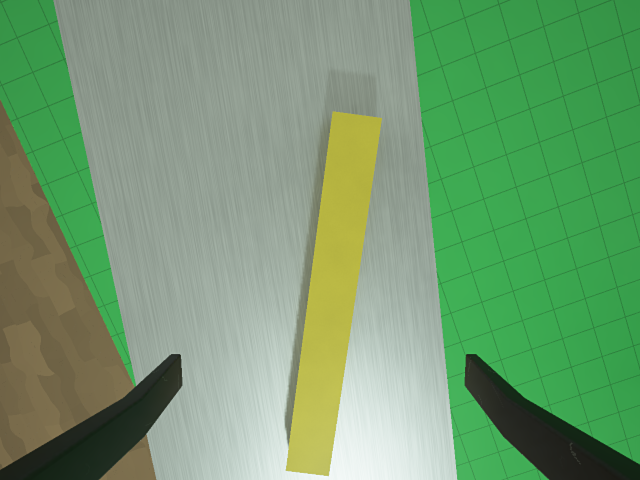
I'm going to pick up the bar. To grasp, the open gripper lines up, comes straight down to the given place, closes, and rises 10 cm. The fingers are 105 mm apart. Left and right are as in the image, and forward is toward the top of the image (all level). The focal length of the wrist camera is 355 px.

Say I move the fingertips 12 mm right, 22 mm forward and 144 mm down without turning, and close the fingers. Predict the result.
It's held firmly, and lifts cleanly.

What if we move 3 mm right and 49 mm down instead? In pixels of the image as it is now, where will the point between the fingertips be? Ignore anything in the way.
[329, 323]

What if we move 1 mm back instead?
[323, 374]
